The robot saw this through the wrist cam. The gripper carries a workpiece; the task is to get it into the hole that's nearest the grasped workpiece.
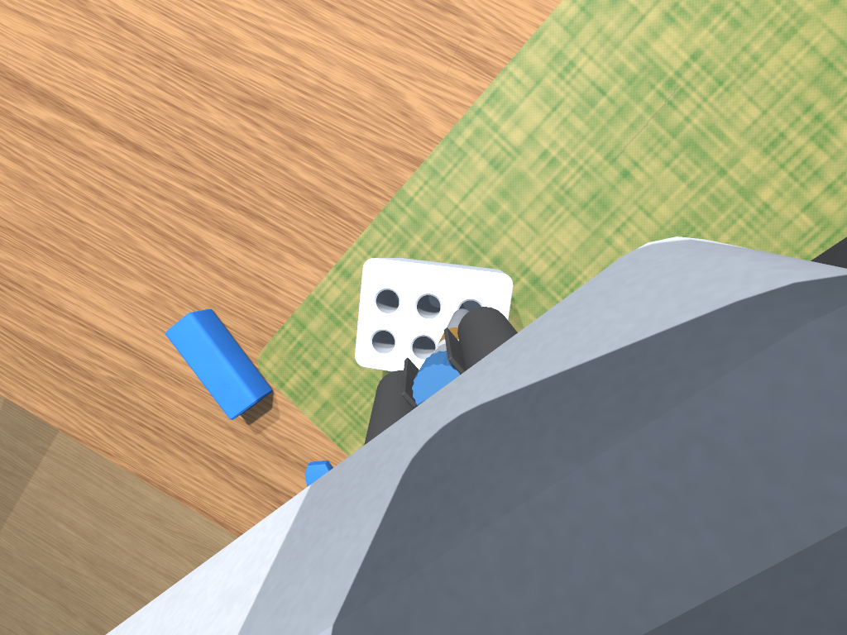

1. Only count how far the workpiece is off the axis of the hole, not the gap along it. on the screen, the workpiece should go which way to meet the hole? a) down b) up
b
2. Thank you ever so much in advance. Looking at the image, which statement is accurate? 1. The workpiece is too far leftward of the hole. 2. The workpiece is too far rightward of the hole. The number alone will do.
1
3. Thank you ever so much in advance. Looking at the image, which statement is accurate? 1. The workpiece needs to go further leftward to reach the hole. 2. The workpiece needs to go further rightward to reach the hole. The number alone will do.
2
